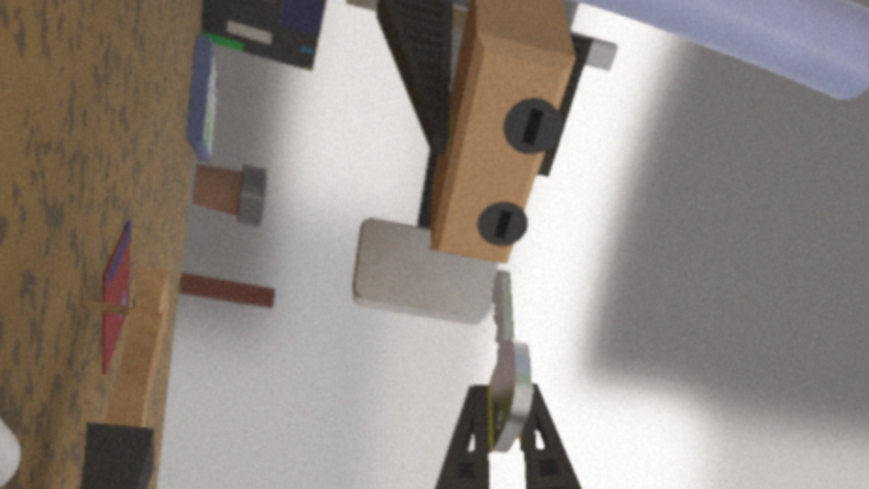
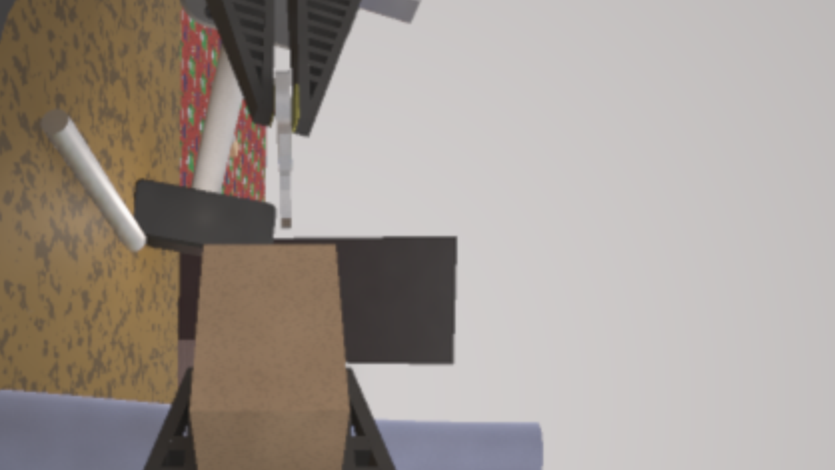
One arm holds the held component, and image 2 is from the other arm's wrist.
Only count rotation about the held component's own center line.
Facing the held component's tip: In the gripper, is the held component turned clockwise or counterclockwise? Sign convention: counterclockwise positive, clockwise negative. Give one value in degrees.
19
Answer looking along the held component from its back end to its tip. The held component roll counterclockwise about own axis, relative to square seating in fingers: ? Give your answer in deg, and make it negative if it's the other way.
-19
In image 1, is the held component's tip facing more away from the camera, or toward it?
Away
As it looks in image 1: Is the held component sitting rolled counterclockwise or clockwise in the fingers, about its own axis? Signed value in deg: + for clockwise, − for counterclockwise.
19
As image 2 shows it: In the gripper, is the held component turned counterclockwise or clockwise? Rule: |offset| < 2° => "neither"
Counterclockwise
